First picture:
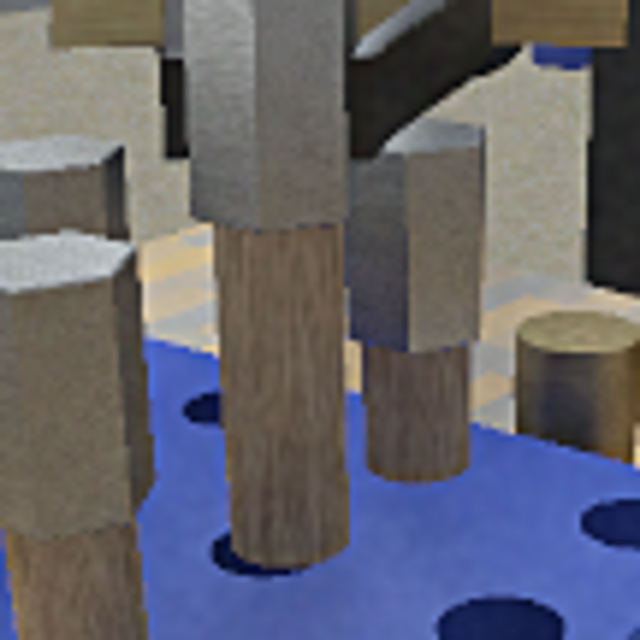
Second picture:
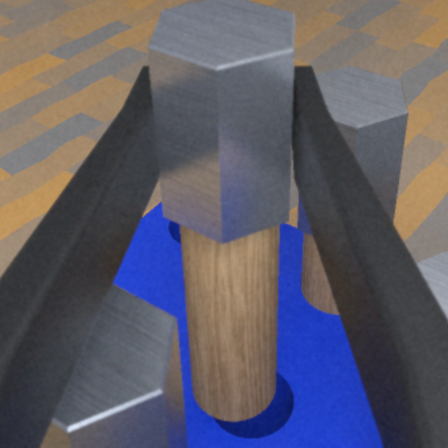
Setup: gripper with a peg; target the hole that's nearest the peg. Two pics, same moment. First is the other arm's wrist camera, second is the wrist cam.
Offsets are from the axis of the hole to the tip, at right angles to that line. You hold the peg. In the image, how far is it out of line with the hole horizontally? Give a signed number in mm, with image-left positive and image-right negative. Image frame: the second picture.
+4.6 mm
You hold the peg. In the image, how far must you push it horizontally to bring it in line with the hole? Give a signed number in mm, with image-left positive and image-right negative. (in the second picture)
-4.6 mm
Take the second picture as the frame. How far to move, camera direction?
2.6 mm toward the camera.
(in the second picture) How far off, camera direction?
2.6 mm too far from the camera.
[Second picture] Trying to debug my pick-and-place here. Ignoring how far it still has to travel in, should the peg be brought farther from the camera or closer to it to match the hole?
Closer
